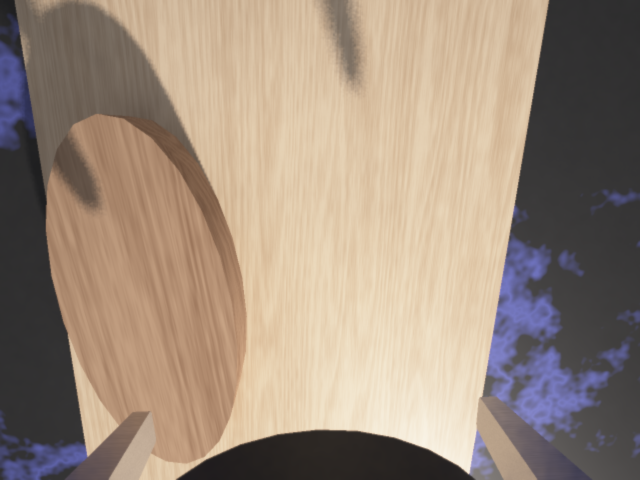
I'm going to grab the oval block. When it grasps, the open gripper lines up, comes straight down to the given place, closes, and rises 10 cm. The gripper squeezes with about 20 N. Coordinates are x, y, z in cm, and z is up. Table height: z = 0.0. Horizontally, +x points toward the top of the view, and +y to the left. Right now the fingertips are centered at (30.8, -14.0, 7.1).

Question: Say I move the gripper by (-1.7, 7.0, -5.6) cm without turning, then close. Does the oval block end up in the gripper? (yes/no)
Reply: yes

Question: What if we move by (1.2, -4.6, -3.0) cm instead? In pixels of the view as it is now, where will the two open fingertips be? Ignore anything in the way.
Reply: (297, 341) and (563, 331)

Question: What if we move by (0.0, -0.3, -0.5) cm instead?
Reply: (167, 414) and (479, 401)

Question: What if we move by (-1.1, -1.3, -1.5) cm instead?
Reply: (208, 419) and (491, 407)

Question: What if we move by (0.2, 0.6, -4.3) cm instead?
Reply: (177, 349) and (423, 339)
